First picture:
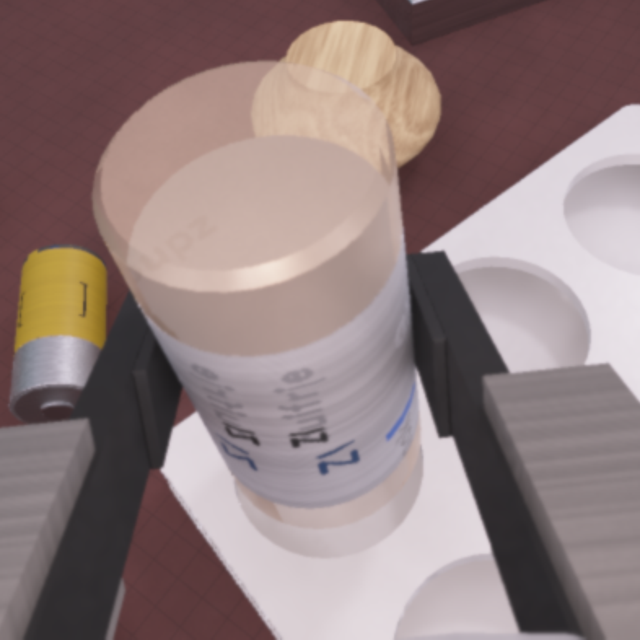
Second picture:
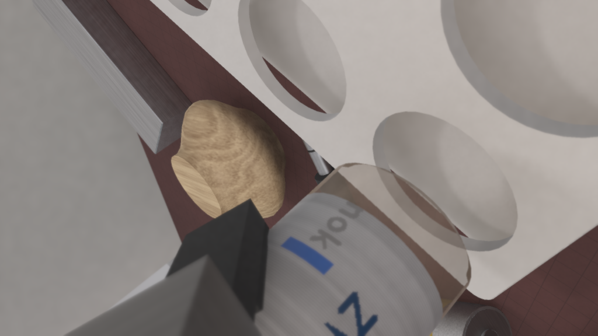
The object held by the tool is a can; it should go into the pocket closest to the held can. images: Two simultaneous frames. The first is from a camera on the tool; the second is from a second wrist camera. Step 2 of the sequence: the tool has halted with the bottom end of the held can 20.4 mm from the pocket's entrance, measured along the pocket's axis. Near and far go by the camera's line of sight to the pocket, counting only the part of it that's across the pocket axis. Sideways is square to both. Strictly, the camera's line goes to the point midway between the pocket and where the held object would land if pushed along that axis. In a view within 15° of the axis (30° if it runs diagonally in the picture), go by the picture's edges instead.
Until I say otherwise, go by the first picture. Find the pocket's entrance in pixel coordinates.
[327, 461]
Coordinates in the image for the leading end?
[323, 434]
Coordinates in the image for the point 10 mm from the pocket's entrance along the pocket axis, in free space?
[324, 444]
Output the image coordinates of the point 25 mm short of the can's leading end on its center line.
[307, 383]
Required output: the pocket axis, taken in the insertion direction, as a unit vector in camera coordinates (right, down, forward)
[0.09, 0.62, 0.78]
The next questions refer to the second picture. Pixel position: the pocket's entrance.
[438, 184]
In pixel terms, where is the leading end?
[398, 226]
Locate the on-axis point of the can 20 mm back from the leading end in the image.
[350, 278]
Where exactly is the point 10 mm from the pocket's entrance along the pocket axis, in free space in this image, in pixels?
[417, 205]
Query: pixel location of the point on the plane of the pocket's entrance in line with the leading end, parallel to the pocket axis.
[444, 182]
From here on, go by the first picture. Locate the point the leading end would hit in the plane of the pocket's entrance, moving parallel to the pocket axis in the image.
[330, 470]
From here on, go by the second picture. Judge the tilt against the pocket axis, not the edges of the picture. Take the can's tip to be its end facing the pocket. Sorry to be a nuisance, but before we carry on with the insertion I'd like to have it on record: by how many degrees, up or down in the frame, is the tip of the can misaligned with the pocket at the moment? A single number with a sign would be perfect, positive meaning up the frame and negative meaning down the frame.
+3°
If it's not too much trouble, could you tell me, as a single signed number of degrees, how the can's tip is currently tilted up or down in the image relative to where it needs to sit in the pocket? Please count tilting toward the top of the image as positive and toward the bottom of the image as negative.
+3°
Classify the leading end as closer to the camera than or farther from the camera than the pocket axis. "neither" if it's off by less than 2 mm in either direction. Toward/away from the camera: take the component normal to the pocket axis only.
closer
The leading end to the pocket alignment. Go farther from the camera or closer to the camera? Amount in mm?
2.5 mm farther
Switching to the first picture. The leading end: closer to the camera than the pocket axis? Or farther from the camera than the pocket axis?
closer
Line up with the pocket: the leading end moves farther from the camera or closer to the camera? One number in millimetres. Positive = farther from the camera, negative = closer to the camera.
2.6
